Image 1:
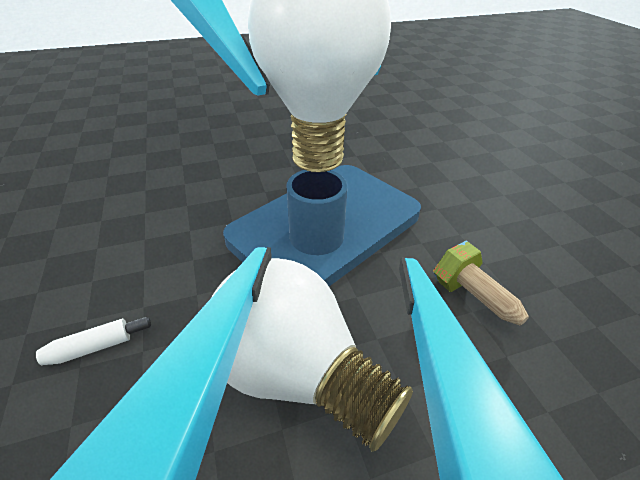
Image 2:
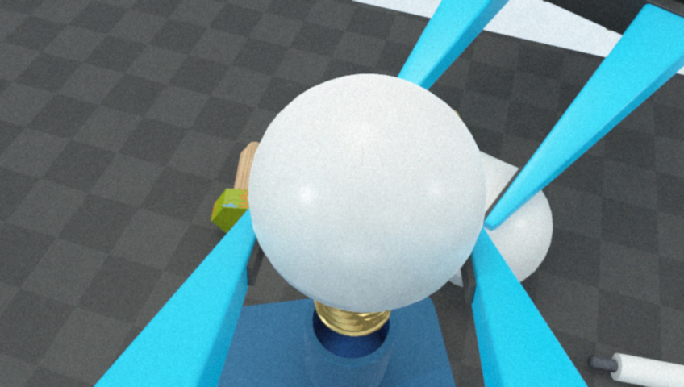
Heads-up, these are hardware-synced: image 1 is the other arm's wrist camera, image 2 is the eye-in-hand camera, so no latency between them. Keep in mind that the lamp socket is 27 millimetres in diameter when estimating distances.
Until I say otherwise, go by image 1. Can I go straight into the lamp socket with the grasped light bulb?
Yes. It's lined up and straight, so slide it straight in.
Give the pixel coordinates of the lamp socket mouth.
[317, 184]
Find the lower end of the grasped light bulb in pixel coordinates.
[317, 159]
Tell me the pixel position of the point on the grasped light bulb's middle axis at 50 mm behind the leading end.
[319, 54]
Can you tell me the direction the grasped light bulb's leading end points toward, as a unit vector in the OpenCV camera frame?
[-0.01, 0.73, 0.68]
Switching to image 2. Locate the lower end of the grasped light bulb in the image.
[353, 300]
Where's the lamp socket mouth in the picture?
[351, 320]
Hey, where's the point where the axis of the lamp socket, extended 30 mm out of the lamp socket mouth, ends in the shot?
[356, 280]
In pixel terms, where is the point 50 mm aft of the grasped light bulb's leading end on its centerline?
[363, 214]
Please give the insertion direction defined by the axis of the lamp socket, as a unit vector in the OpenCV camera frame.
[-0.04, 0.59, 0.81]
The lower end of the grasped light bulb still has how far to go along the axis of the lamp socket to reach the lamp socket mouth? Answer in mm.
15 mm
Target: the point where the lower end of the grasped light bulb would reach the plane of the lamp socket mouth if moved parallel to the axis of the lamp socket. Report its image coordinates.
[350, 319]
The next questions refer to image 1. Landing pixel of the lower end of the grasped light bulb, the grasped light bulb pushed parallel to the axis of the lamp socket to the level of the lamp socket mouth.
[317, 184]
